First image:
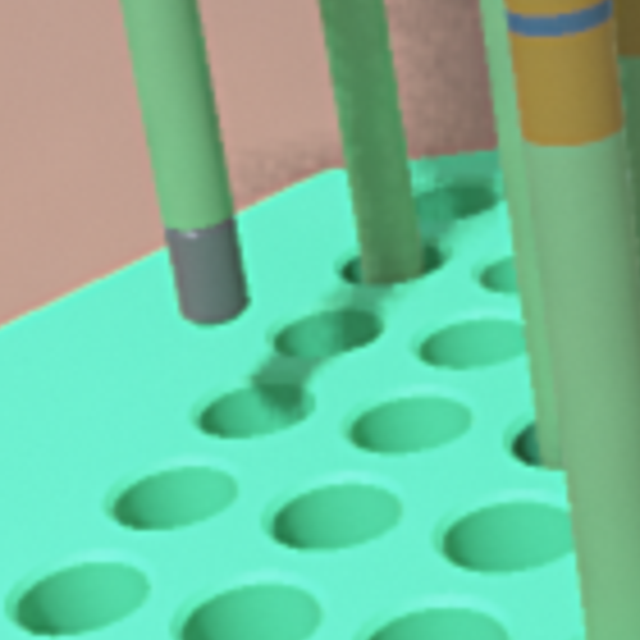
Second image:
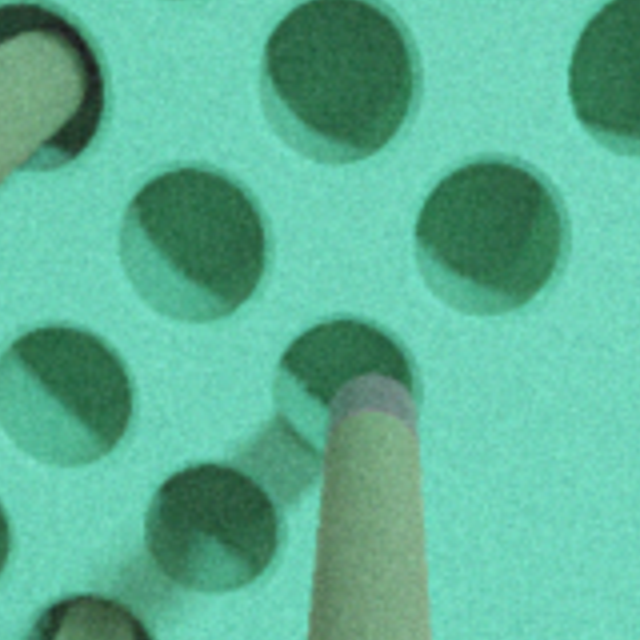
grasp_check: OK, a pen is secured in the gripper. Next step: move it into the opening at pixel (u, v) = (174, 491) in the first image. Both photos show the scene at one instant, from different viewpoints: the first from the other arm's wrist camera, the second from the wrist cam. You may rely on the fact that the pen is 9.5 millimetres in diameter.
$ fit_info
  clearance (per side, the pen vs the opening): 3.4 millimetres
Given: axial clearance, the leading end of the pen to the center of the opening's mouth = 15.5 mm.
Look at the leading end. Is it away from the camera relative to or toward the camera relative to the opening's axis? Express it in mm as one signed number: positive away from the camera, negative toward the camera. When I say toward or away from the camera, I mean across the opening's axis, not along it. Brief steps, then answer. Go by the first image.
Leading end at (216, 313), opening at (174, 491)
Gap along the axis ≈ 15.5 mm
Pushed straight in, it lands at (237, 417)
Its miss has a component of 59.7 px away from the camera
Scale that way ≈ 3.63 px/mm
Offset = 59.7 / 3.63 = 16.4 mm
Final answer: +16.4
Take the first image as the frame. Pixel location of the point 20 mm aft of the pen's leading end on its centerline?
(190, 172)
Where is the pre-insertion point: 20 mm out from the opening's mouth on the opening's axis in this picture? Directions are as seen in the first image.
(143, 352)
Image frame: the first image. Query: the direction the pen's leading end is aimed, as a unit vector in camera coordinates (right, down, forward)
[0.15, 0.90, 0.41]
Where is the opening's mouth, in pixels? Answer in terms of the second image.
(487, 243)
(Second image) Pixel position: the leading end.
(372, 417)
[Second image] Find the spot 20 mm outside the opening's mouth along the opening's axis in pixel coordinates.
(501, 283)
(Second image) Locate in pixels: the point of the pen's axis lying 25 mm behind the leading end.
(371, 496)
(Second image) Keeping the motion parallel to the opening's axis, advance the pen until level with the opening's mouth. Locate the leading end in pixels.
(371, 377)
